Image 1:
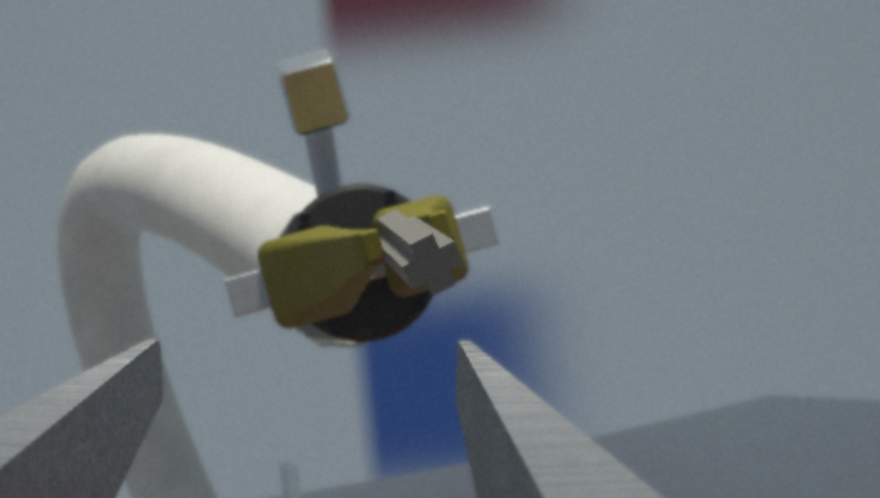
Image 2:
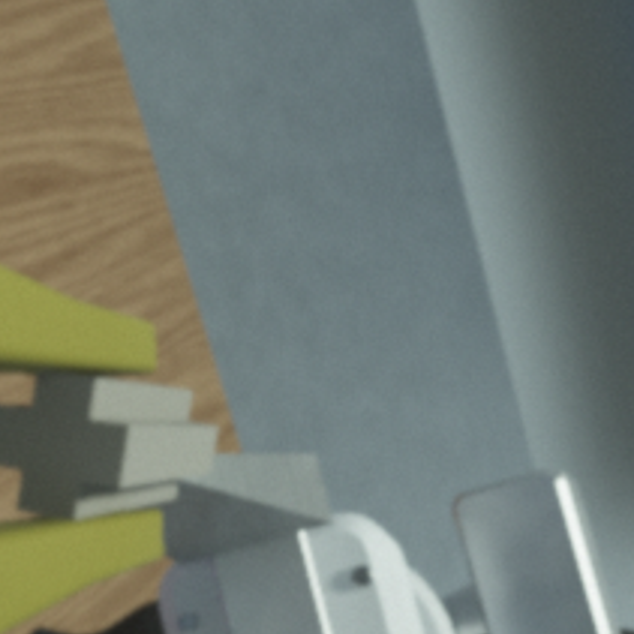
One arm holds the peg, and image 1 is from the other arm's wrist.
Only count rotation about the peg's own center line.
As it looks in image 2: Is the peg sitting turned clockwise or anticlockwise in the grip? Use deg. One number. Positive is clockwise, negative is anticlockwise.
11

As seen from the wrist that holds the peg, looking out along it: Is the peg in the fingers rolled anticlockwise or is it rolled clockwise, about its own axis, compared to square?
Clockwise

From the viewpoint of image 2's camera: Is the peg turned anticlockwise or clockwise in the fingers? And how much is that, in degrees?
11 degrees clockwise

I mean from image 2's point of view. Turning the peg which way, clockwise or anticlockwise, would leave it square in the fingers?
Anticlockwise
